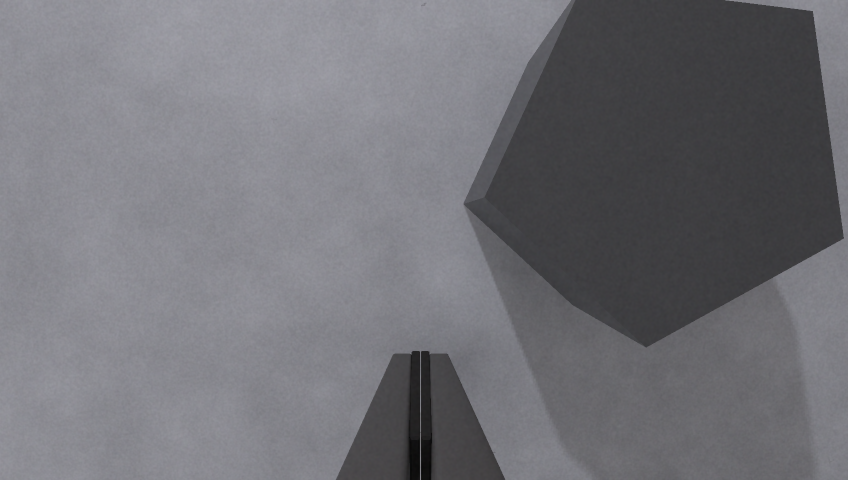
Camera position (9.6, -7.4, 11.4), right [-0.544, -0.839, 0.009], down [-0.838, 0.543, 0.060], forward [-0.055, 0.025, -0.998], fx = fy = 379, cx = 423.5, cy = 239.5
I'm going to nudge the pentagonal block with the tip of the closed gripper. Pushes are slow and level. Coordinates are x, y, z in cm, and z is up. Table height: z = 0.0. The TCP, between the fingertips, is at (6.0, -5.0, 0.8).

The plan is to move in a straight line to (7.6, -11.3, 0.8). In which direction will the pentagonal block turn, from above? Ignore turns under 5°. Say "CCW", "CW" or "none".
none
